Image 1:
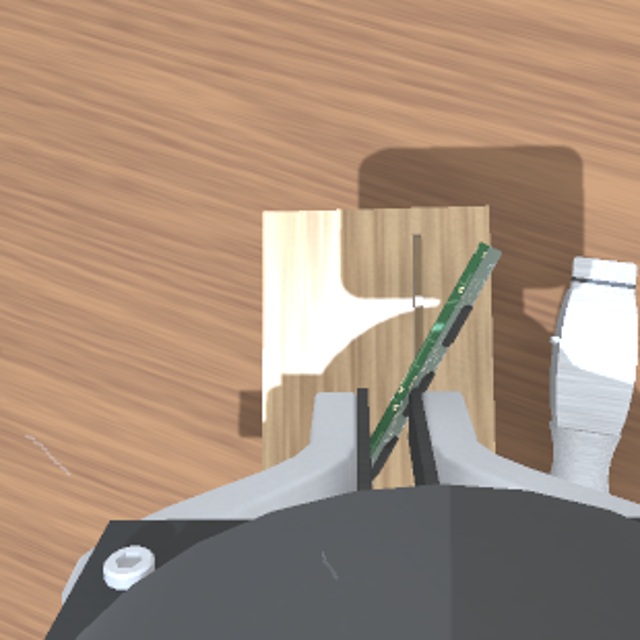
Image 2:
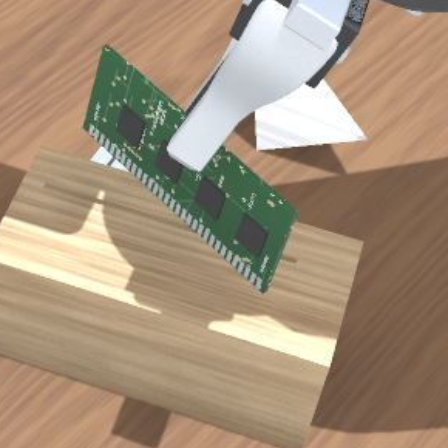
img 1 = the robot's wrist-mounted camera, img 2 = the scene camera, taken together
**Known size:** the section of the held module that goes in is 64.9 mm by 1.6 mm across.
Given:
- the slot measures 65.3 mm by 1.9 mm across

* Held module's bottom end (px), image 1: [418, 393]
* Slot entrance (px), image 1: [419, 391]
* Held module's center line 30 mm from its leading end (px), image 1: [384, 423]
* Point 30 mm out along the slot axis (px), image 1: [411, 409]
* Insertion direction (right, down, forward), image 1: [0.14, 0.09, 0.99]
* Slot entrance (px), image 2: [168, 222]
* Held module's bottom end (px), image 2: [171, 207]
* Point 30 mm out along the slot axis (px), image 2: [190, 129]
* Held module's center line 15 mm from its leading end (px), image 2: [184, 167]
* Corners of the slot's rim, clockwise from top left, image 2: [48, 183], [293, 257], [292, 262], [46, 188]
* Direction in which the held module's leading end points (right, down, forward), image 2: [-0.07, 0.67, 0.74]
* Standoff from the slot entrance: 5 mm
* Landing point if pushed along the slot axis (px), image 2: [167, 222]
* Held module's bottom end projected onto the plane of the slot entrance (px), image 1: [419, 391]
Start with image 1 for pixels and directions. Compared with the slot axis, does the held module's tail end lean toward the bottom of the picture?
Yes
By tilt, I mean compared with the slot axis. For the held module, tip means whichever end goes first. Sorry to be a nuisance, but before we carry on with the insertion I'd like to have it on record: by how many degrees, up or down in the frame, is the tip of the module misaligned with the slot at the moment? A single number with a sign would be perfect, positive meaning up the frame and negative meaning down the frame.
+4°
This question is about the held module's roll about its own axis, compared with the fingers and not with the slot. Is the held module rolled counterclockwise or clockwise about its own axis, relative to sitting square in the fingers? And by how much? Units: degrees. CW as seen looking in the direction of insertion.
Clockwise, 30°
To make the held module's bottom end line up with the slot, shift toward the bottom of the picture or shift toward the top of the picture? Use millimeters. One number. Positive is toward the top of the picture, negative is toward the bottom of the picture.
0
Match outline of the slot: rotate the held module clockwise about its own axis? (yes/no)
No
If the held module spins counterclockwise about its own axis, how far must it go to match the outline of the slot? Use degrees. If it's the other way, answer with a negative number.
30
